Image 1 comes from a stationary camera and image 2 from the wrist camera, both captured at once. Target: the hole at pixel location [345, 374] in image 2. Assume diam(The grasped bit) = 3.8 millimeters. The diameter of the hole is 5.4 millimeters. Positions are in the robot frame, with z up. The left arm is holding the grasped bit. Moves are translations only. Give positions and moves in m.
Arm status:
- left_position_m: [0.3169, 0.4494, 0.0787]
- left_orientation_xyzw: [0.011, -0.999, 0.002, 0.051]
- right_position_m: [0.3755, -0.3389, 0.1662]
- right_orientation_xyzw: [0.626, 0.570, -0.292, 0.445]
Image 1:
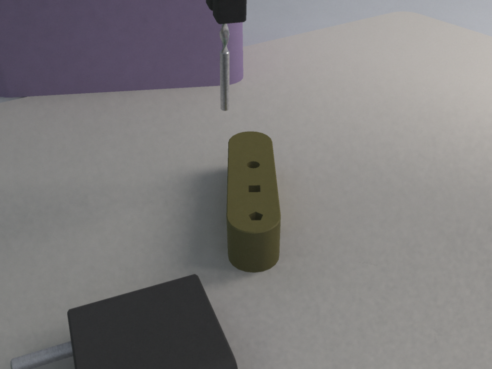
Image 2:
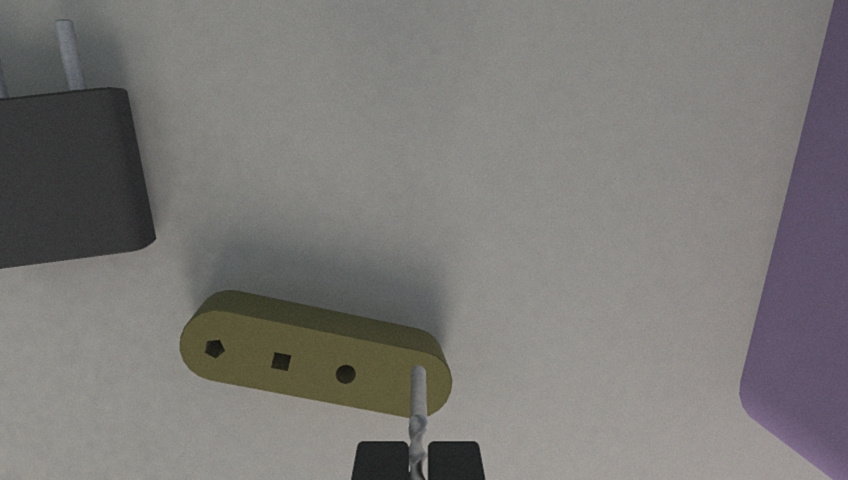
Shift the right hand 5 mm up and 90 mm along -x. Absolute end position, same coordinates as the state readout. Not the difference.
[0.2855, -0.3389, 0.1712]
